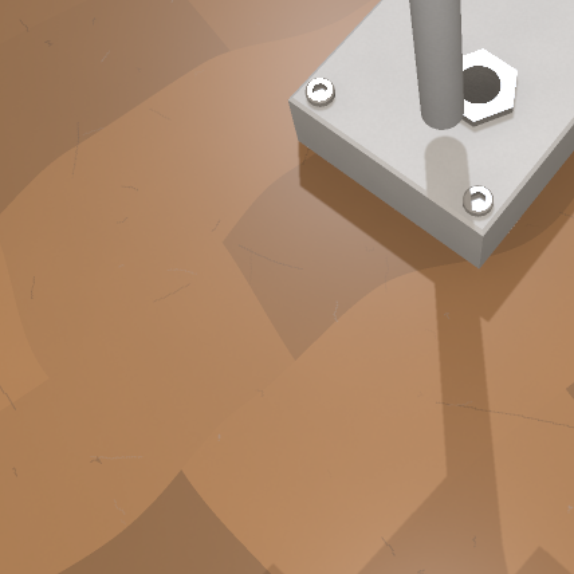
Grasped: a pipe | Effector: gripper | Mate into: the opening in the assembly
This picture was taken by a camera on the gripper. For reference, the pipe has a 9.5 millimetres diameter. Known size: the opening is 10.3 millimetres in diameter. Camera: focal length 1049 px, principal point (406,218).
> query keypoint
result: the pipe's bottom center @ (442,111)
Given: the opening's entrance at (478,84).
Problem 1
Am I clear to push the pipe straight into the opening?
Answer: No. Tilt the pipe's top 3 deg right and 2 deg closer to the camera, pivoting on its bottom. Shift the pipe 8 mm right and 11 mm farther from the camera. Then slide it straight in.
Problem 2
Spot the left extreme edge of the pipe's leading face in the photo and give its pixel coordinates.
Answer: (420,110)
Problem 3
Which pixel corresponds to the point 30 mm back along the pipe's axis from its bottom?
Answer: (436,30)
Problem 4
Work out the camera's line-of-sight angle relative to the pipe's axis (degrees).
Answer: 31 deg
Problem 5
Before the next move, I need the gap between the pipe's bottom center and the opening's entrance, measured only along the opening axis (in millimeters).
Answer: 7 mm
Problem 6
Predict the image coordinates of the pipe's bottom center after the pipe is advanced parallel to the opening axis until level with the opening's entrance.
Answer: (442,126)
